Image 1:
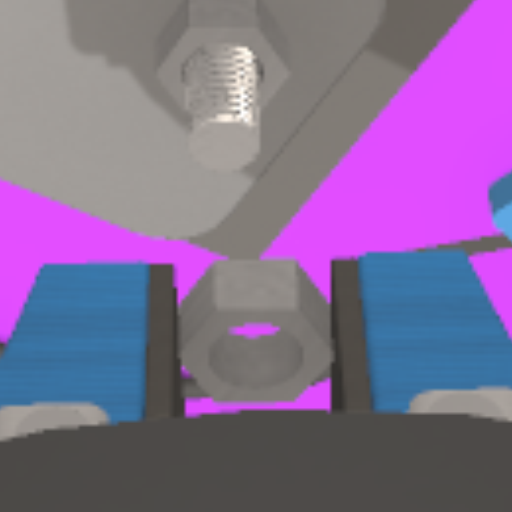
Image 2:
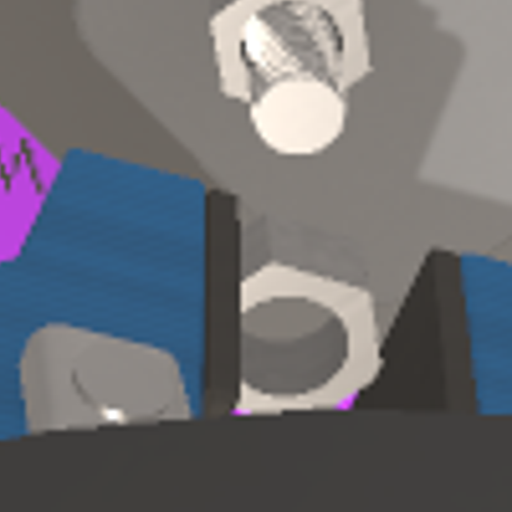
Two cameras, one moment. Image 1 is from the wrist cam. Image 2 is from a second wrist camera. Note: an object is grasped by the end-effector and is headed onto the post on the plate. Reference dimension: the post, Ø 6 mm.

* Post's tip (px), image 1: [223, 145]
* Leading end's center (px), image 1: [254, 304]
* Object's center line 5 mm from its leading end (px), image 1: [255, 356]
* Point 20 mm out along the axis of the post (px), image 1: [227, 332]
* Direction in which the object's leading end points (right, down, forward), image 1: [-0.04, -0.73, 0.68]
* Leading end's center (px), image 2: [281, 292]
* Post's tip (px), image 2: [299, 116]
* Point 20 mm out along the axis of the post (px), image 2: [322, 305]
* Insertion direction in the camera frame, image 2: [-0.07, -0.58, 0.81]
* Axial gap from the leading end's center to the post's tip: 18.2 mm
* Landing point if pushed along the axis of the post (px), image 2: [264, 121]
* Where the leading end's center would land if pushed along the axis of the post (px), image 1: [248, 135]

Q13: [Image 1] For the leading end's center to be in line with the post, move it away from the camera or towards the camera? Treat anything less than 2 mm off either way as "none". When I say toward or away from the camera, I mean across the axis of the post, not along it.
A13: none

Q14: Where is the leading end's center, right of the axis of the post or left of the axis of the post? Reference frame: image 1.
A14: Right

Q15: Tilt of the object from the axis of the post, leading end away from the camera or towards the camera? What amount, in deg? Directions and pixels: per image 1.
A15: 0.0°
